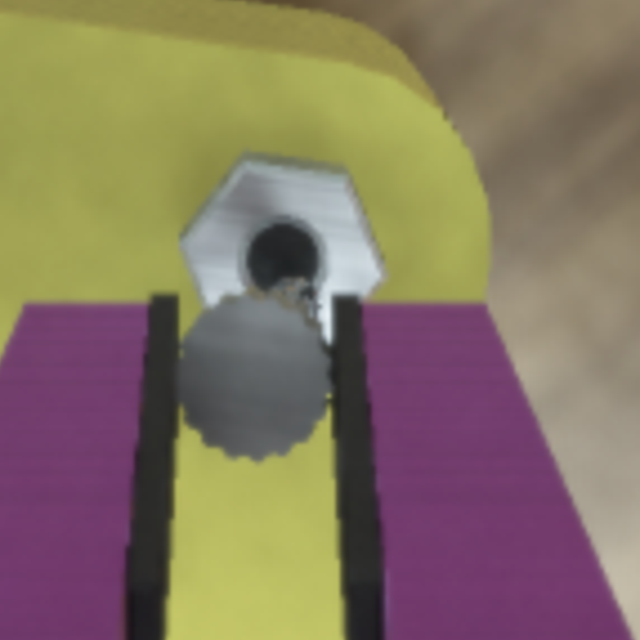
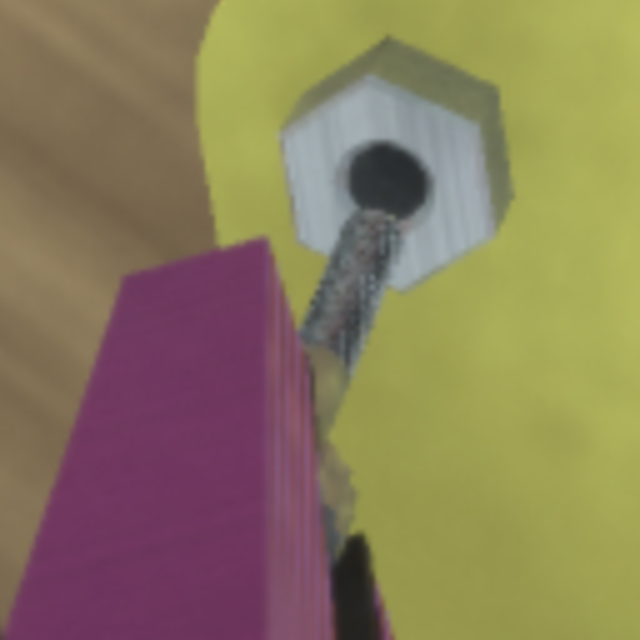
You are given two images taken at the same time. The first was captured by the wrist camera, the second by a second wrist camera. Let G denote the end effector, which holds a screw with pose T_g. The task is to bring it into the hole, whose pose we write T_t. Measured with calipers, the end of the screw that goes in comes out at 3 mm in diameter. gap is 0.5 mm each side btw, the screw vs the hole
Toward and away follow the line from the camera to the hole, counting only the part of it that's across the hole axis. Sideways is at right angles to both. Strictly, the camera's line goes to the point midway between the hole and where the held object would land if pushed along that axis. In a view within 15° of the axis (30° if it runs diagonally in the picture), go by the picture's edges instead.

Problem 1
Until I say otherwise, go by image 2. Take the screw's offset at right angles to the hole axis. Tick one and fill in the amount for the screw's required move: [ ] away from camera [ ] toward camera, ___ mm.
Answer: Away from camera, 1.1 mm
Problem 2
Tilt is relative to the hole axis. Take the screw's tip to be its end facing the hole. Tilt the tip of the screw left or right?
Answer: Right
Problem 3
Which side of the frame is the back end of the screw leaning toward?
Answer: Right
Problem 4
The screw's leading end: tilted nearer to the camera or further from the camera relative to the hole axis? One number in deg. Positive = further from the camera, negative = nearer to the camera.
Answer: -5
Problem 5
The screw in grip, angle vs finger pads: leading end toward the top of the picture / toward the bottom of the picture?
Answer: up
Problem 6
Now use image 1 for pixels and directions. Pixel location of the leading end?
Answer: (293,305)
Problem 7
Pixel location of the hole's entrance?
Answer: (283,262)
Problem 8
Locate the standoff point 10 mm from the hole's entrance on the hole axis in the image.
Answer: (285,295)
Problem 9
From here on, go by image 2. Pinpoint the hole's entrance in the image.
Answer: (384,188)
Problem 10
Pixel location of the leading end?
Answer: (373,234)
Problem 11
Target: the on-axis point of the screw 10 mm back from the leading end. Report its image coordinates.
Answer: (322,359)
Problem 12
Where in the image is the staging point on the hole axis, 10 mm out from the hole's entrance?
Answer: (336,283)
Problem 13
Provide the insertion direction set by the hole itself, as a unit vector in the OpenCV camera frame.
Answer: [0.26, -0.24, 0.94]
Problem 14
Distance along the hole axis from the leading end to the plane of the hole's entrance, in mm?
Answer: 6.4 mm
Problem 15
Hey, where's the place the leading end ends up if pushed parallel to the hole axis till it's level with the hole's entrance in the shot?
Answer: (403,175)
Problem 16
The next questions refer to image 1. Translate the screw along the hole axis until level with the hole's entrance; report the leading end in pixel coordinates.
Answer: (292,283)
